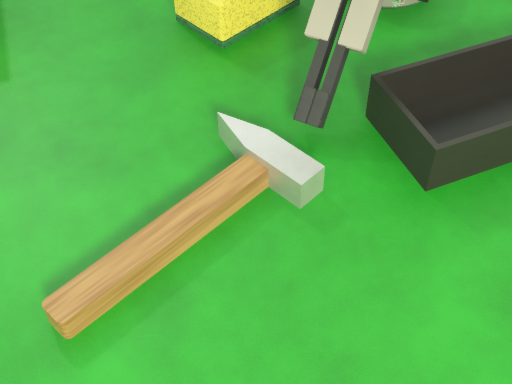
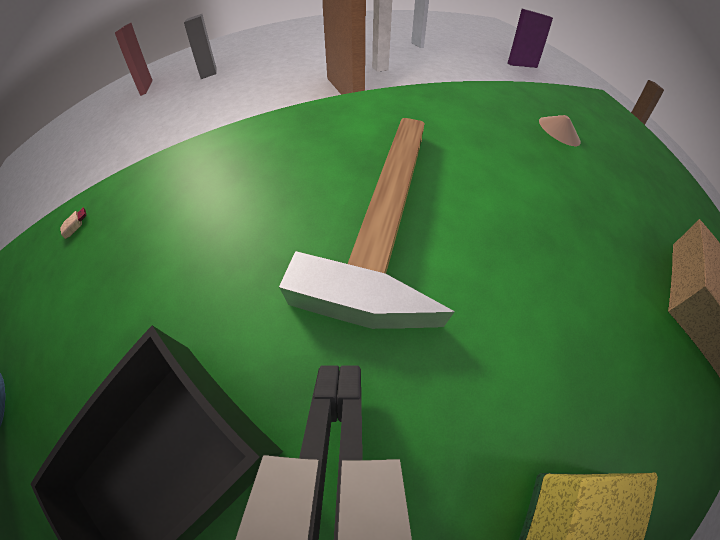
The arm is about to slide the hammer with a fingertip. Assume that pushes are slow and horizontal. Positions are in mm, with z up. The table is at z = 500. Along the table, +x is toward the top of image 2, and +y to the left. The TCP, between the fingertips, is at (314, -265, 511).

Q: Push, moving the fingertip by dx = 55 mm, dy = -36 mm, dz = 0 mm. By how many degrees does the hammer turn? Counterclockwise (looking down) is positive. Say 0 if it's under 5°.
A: 35

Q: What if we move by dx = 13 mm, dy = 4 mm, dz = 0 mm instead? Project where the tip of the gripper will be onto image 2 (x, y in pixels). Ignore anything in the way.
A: (333, 351)
